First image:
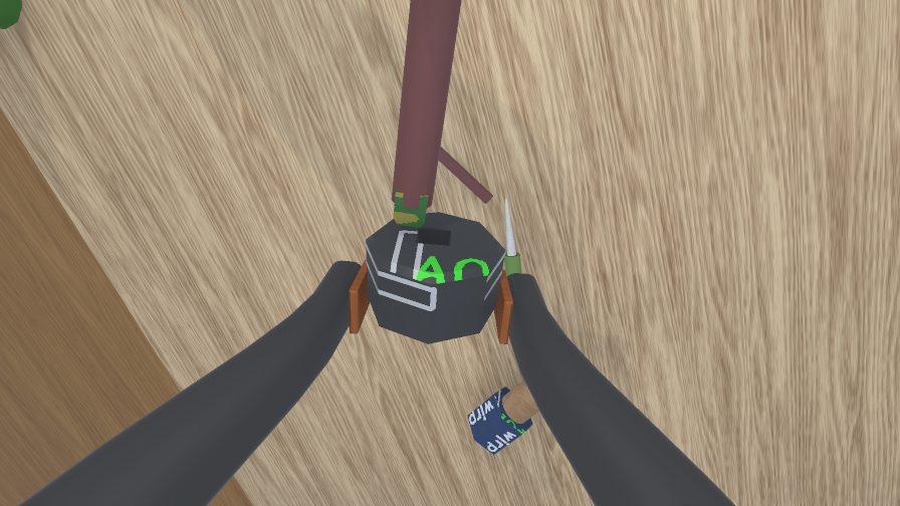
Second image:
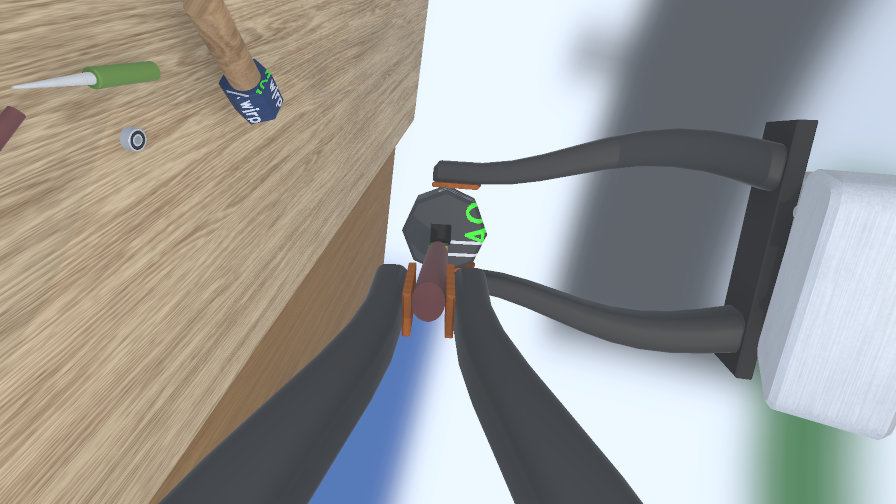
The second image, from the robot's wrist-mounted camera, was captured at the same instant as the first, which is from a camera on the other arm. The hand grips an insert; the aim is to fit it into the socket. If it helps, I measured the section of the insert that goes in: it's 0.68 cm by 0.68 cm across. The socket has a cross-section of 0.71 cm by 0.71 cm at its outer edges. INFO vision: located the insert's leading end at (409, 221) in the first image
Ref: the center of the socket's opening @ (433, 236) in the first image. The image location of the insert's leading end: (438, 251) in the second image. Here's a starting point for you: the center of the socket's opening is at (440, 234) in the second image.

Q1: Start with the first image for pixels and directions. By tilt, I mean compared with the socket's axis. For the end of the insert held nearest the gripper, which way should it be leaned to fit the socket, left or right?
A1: left
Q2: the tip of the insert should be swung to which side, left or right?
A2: right
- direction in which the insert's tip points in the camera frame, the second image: [0.01, -0.17, 0.99]
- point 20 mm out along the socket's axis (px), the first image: (438, 149)
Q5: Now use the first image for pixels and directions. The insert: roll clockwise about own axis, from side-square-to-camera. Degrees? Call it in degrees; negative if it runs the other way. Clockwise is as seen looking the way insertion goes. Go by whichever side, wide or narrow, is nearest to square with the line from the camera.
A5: 2
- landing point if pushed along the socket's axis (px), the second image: (438, 249)
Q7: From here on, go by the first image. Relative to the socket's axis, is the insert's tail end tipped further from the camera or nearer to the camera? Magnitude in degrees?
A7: further, 1°
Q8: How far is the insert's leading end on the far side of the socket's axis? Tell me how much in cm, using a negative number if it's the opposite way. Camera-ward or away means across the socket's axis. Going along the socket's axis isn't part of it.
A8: 0.1
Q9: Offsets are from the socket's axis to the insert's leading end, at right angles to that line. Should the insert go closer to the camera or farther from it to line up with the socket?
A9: Closer
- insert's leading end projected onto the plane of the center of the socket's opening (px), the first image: (409, 232)
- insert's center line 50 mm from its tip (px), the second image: (431, 285)
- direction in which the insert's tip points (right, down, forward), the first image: [-0.15, 0.86, 0.49]
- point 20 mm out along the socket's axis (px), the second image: (440, 247)
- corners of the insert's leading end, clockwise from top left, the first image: (399, 215), (420, 218), (419, 227), (397, 224)
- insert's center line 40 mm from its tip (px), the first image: (433, 22)
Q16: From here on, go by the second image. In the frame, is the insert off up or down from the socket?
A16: down
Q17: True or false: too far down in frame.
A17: True
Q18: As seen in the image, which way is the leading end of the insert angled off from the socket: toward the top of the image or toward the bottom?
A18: bottom
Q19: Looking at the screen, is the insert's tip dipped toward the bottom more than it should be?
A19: Yes
